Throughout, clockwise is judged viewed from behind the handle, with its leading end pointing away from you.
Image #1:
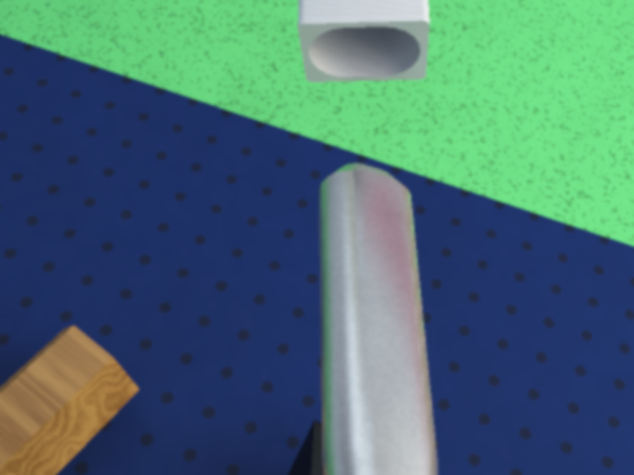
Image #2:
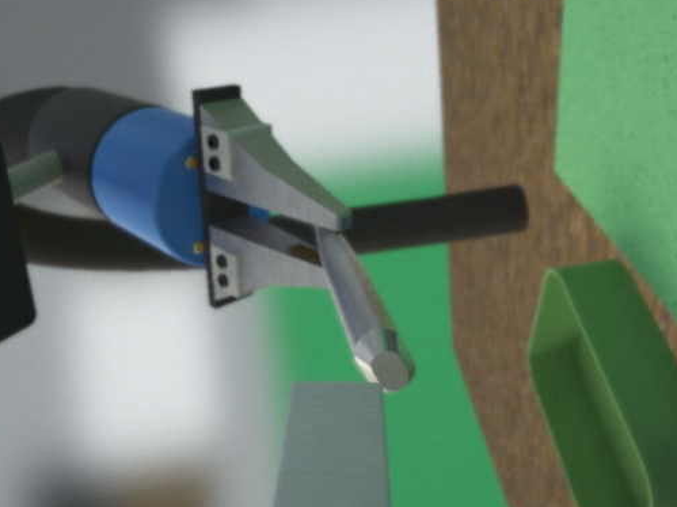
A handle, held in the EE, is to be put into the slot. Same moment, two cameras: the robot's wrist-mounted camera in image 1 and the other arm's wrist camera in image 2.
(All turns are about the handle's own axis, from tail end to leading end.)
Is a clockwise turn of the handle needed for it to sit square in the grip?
No
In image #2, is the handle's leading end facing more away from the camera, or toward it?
Toward
